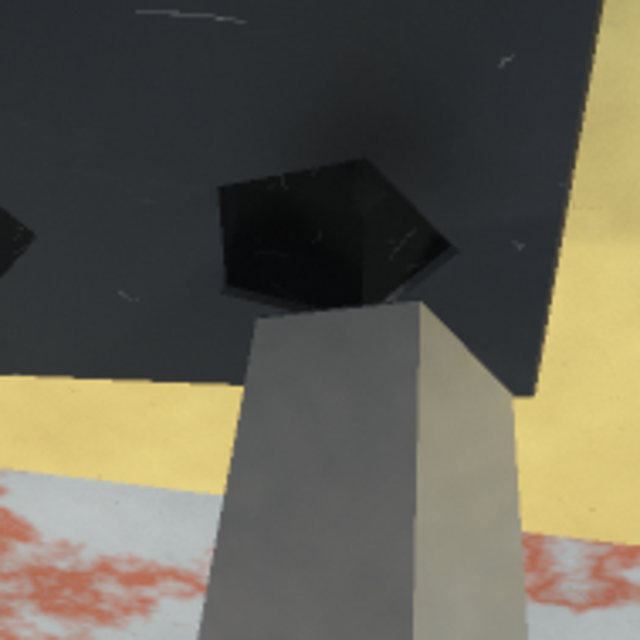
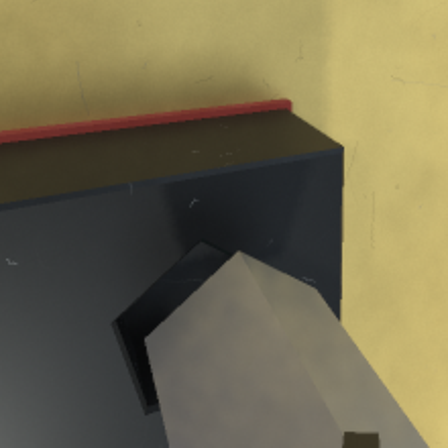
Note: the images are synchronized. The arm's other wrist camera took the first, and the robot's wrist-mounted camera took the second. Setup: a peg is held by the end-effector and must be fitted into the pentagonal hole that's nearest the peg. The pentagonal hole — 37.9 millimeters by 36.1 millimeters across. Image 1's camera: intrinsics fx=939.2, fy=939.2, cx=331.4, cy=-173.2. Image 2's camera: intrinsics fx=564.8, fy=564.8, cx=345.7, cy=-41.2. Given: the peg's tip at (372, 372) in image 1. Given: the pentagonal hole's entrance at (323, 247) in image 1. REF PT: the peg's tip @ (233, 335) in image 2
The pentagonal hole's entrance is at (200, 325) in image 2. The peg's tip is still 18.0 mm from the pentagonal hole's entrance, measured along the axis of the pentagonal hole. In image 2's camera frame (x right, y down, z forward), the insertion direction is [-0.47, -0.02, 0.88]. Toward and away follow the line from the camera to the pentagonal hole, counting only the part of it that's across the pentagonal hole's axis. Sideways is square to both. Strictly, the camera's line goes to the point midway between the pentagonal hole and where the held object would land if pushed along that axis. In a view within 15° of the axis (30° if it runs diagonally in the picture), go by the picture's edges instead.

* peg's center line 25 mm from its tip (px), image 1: (357, 581)
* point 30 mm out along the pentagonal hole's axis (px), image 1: (311, 450)
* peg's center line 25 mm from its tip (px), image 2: (275, 430)
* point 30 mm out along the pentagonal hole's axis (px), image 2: (238, 417)
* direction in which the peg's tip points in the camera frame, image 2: [-0.47, -0.08, 0.88]
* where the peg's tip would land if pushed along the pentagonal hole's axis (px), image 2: (211, 290)
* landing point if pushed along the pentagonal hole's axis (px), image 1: (372, 259)
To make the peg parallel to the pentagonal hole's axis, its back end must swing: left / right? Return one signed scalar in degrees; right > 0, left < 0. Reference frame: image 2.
1
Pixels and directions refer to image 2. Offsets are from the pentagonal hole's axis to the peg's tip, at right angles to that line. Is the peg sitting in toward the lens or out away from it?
in
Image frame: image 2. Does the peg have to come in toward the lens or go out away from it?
out
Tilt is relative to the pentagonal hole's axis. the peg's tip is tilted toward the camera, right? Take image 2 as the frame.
yes
